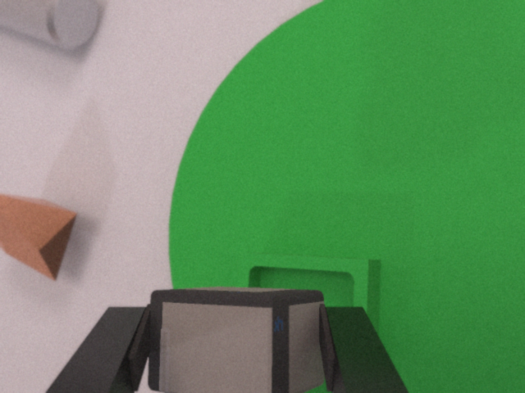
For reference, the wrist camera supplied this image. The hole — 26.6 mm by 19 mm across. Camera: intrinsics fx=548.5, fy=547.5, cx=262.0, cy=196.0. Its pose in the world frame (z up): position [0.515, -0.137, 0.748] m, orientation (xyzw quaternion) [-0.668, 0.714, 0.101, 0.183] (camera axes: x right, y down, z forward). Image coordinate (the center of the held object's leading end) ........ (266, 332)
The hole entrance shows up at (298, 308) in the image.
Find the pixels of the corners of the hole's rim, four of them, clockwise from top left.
(249, 265), (354, 272), (351, 356), (245, 342)

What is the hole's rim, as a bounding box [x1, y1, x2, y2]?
[245, 265, 354, 356]

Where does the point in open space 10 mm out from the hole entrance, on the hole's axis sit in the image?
(282, 312)

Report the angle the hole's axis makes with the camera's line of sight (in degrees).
20 deg

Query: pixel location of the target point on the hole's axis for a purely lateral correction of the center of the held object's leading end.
(256, 319)

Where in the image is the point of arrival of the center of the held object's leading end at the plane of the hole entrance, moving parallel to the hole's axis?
(307, 319)

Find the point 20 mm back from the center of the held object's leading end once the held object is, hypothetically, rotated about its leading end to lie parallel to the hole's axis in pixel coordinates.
(218, 348)

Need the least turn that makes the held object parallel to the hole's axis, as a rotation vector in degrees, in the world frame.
[7, -1, 0]

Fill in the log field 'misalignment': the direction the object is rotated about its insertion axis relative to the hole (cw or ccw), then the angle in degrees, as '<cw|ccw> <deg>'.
ccw 3

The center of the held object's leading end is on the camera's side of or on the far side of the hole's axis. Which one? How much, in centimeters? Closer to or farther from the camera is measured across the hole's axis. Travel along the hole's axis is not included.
camera's side, 0.14 cm

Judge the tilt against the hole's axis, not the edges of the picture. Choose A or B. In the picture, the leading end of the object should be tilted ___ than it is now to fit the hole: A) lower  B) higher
B

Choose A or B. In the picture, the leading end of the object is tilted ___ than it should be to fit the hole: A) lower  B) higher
A

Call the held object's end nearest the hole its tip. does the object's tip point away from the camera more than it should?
no

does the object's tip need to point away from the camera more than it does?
yes

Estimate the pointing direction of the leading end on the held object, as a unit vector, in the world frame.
[-0.02, -0.13, -0.99]

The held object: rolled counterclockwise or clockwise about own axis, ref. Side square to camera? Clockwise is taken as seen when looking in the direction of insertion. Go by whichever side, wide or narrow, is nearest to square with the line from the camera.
clockwise

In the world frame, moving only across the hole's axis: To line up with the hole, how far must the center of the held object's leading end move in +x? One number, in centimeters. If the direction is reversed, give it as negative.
0.25

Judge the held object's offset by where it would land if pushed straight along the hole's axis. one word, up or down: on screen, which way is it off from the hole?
down

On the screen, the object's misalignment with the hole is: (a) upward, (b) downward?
(b) downward
